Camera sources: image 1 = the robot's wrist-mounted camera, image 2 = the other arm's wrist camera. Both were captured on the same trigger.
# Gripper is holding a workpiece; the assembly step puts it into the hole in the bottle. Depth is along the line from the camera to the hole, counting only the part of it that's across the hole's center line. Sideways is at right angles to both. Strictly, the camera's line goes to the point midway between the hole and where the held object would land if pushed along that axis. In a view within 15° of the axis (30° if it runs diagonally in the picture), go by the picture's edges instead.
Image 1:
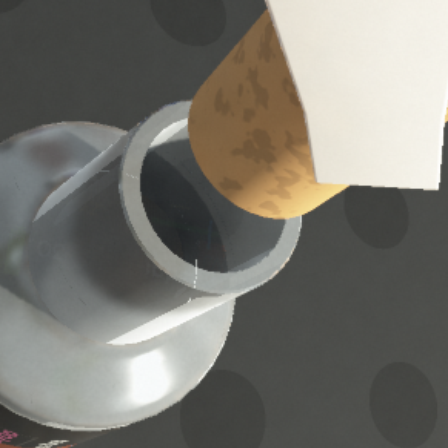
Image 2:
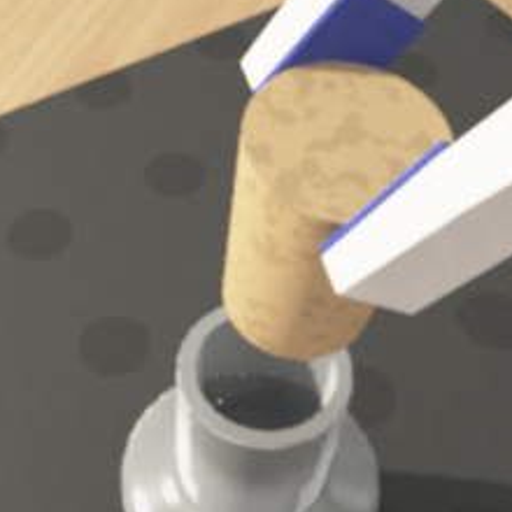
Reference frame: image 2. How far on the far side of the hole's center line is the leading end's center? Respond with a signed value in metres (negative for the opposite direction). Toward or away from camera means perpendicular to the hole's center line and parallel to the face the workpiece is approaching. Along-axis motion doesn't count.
+0.0019
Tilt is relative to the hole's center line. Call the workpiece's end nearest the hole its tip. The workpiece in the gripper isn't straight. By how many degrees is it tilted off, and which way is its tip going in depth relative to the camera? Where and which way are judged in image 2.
4°, tip away from the camera
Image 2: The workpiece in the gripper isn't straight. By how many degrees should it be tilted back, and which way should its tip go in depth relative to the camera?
4°, tip toward the camera
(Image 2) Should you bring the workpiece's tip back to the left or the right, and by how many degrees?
The right, 5°
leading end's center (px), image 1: (264,141)
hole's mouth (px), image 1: (216,193)
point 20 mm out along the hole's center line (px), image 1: (278,154)
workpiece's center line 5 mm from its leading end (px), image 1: (280,127)
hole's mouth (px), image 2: (265,368)
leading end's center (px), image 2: (296,295)
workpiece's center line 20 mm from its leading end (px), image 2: (319,225)
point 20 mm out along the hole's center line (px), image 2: (274,308)
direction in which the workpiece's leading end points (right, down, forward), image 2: [-0.05, 0.47, 0.88]
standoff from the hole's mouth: 0.0222 m
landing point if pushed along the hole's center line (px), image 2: (283,363)
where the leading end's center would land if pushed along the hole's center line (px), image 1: (195,186)
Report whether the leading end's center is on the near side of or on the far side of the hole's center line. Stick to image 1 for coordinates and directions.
near side
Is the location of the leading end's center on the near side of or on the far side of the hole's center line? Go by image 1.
near side
